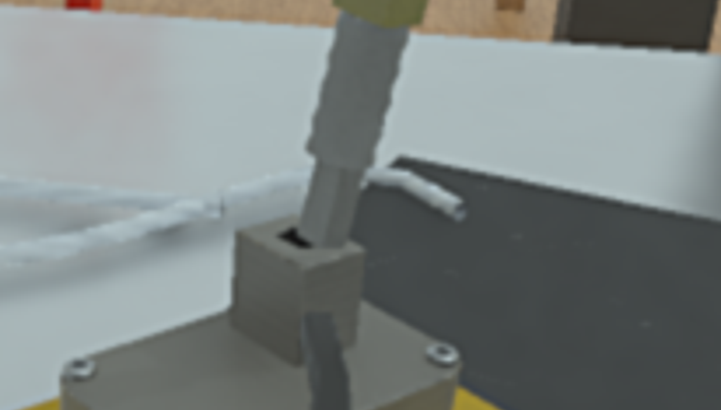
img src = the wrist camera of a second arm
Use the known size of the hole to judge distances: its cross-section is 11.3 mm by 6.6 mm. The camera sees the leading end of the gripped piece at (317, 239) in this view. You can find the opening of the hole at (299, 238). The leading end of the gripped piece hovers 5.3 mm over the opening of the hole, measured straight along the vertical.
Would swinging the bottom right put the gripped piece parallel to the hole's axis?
yes
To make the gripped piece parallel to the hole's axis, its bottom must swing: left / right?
right
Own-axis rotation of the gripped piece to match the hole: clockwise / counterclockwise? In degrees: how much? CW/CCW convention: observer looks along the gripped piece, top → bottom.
Can't tell exactly from this view: somewhere between 25° clockwise and 9° counterclockwise. I'd look again from closer, or from another side.
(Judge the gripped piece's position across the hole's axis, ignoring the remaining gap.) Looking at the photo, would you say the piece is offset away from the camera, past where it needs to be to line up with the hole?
No
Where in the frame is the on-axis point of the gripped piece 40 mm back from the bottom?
(367, 48)
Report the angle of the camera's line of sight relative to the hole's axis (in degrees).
66°
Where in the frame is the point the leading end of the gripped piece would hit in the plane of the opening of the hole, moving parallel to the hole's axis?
(315, 263)
